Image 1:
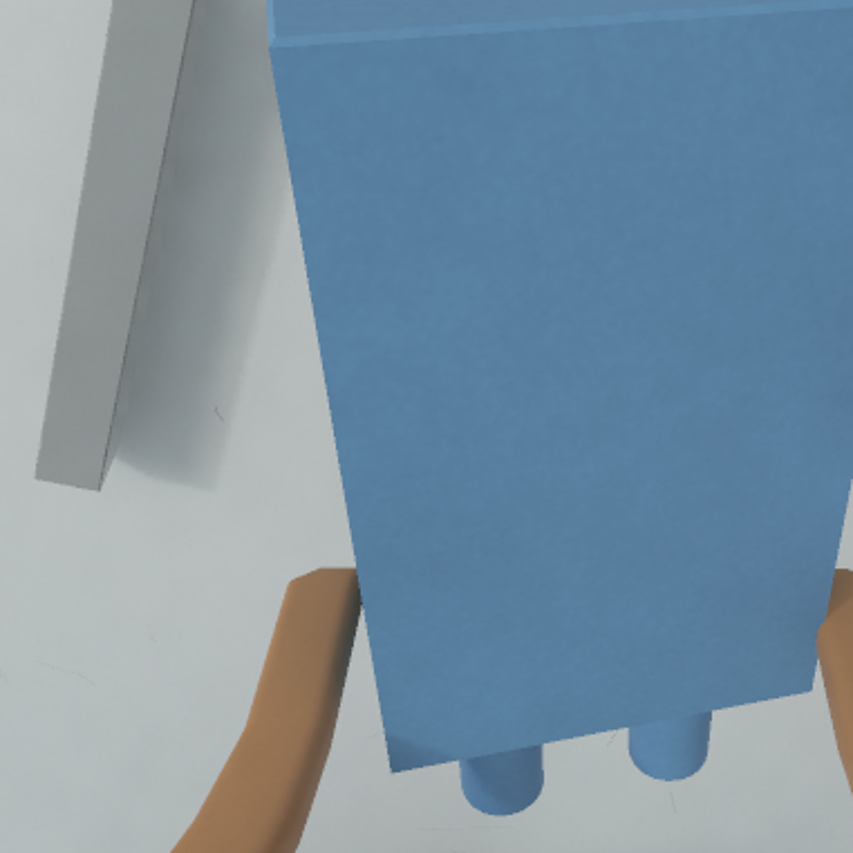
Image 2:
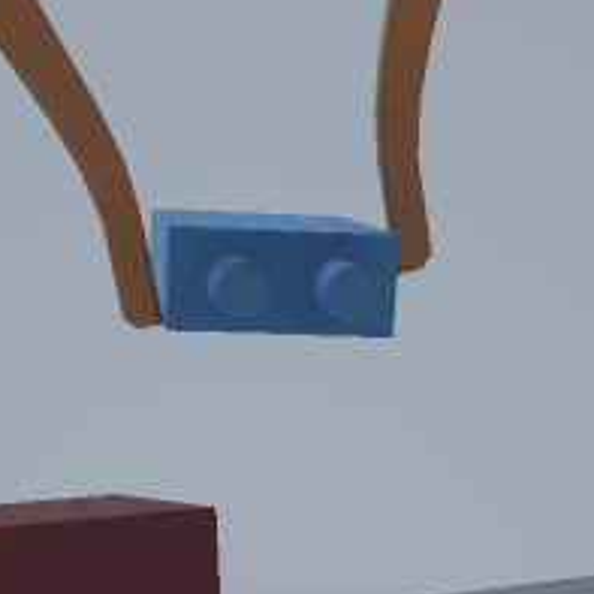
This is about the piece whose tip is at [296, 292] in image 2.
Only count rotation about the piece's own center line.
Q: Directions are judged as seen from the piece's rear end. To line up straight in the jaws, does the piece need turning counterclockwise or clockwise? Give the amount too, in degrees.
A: clockwise, 14°
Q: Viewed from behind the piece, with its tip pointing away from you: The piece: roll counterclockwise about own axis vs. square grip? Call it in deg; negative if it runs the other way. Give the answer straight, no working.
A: 14
